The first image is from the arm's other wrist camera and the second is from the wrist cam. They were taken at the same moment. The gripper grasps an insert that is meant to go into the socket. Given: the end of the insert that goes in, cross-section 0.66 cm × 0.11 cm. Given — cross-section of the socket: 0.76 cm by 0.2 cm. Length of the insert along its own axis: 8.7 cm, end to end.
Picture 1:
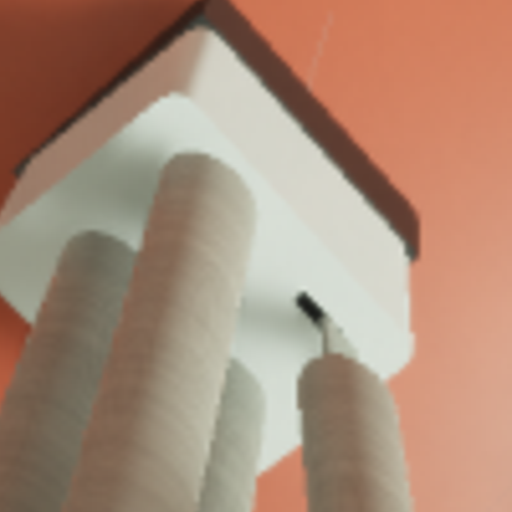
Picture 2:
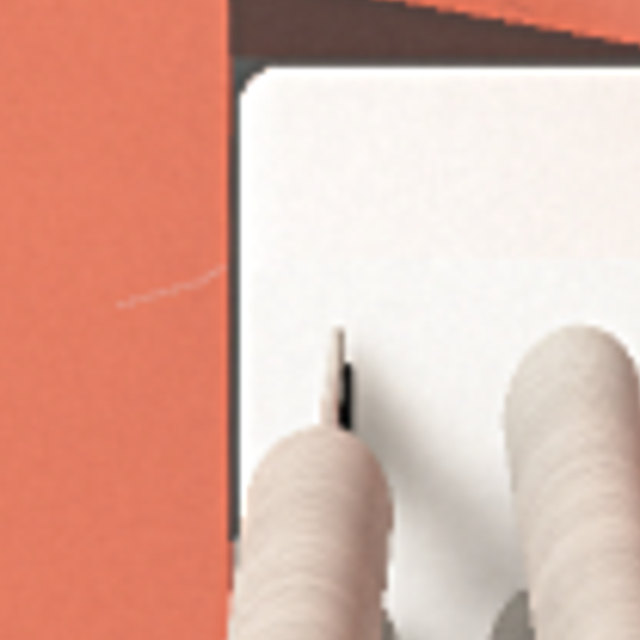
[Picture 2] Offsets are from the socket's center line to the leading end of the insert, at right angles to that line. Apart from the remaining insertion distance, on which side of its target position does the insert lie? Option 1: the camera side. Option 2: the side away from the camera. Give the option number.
1
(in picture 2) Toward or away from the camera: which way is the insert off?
Toward the camera
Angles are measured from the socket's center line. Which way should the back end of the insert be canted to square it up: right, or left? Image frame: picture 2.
It should be canted right.
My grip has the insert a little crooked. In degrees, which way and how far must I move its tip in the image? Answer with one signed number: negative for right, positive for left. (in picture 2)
5°
